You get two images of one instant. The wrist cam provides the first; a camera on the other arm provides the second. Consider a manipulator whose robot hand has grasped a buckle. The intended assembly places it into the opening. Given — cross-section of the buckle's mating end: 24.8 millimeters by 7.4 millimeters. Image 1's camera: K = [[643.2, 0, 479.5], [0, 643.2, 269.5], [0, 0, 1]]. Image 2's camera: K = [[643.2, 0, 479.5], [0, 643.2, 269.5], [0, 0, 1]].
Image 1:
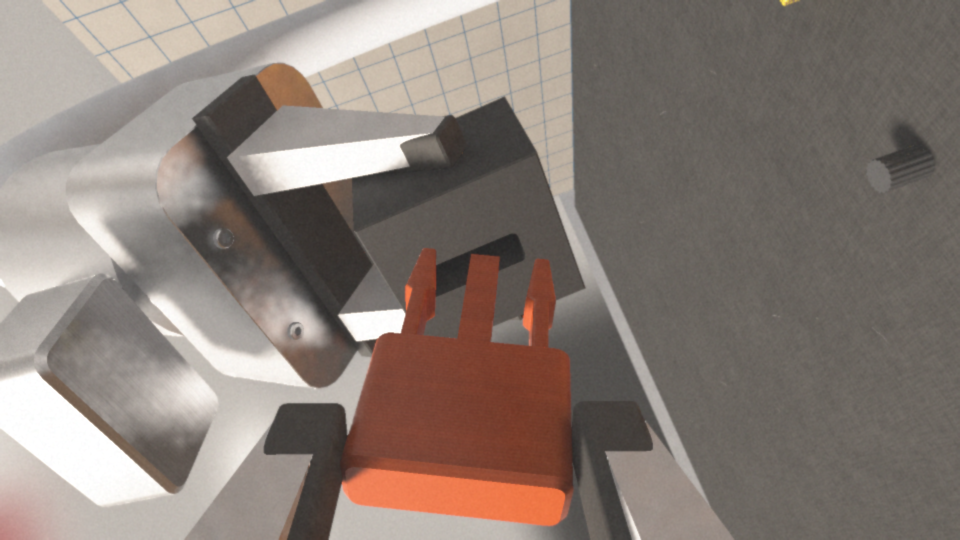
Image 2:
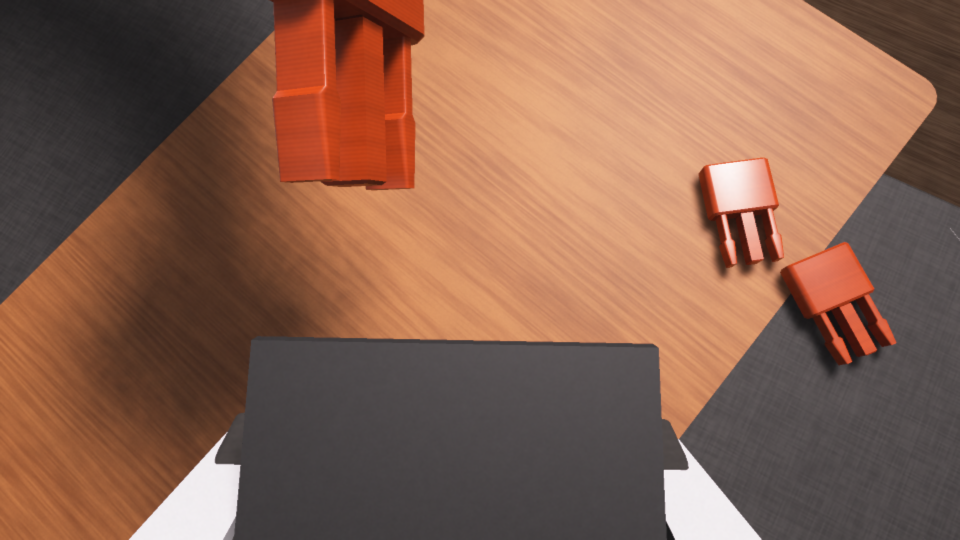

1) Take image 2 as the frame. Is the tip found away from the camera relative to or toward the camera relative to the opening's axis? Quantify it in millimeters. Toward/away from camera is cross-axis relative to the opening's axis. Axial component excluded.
Away, 6 mm

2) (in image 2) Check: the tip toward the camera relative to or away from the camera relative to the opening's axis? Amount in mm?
Away, 6 mm

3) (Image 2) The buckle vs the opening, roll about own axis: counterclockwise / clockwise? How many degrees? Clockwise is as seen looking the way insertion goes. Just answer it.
Clockwise, 24°

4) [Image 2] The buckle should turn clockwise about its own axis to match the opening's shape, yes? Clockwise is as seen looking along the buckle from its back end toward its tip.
No

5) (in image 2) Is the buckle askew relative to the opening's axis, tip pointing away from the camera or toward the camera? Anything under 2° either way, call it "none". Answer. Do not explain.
Away

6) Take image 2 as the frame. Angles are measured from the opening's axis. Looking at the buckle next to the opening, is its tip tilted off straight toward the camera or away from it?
Its tip is tilted off away from the camera.

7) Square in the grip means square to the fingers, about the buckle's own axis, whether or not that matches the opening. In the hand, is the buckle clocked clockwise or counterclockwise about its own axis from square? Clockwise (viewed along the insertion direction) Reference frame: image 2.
Clockwise

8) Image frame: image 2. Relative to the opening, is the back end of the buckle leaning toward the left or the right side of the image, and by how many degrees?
Toward the left side, 4 degrees

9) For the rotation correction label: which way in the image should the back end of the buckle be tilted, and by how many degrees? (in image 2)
Right, 4°

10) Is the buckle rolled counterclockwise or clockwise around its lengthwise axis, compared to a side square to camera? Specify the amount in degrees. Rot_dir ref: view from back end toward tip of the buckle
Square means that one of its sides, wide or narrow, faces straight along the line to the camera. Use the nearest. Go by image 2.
Clockwise, 32°

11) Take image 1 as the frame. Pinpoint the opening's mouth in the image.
(468, 267)

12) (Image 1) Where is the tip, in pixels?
(484, 270)

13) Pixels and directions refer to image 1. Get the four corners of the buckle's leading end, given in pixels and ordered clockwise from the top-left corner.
(422, 247), (549, 259), (544, 291), (422, 280)

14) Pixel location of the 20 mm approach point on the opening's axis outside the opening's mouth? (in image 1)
(485, 325)

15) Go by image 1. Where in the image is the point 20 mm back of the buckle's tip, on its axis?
(473, 350)

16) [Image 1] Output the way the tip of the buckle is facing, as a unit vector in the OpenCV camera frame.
[0.09, -0.62, 0.78]

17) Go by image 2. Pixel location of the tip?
(354, 185)

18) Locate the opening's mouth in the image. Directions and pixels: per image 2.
(459, 353)

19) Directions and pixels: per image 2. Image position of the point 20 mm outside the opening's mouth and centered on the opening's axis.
(462, 198)

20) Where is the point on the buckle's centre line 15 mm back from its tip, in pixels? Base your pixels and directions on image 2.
(350, 73)

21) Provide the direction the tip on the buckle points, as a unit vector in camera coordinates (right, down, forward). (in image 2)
[0.02, 1.00, 0.06]

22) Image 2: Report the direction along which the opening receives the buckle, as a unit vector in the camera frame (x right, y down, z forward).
[-0.02, 0.98, -0.20]

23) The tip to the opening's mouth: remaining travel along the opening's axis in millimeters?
23 mm

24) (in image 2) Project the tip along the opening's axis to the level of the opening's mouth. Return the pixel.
(344, 354)

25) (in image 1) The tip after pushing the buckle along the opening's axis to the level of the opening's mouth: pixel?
(464, 206)
